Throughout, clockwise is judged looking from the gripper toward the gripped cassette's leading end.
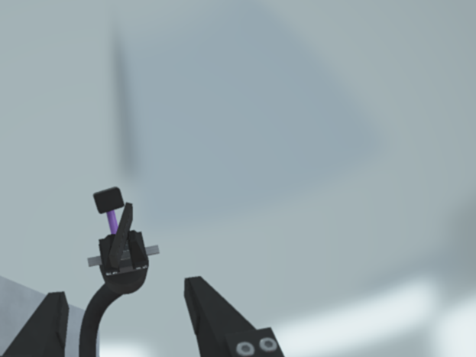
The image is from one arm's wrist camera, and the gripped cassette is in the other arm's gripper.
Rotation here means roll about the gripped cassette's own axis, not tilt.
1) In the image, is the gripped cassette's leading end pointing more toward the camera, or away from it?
toward
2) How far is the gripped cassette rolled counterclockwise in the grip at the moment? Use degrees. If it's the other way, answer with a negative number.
27
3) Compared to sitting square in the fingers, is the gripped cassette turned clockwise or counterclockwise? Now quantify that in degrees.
counterclockwise, 27°
